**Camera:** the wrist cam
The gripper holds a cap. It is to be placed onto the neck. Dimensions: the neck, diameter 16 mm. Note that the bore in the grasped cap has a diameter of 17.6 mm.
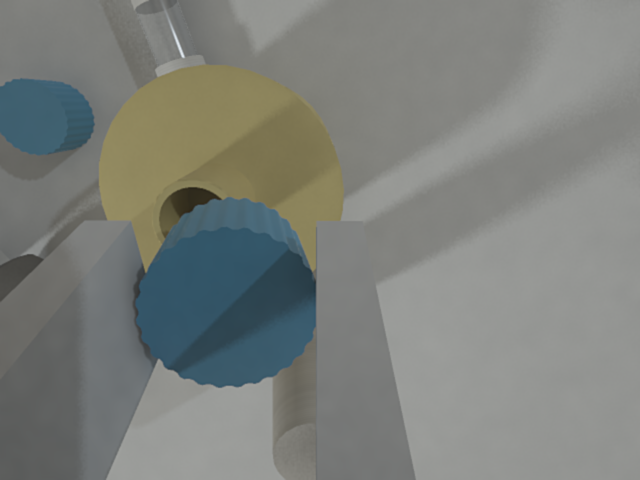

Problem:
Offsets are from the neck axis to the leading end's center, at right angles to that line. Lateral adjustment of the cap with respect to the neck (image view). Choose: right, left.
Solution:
Left
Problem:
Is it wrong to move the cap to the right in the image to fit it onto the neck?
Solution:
Yes
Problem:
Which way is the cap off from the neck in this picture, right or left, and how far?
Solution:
Right, 8 mm
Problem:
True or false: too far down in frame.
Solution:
True
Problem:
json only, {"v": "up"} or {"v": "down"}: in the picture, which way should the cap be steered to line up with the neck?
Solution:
{"v": "up"}
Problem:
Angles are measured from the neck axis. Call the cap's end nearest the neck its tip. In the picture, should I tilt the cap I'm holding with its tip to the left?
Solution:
No
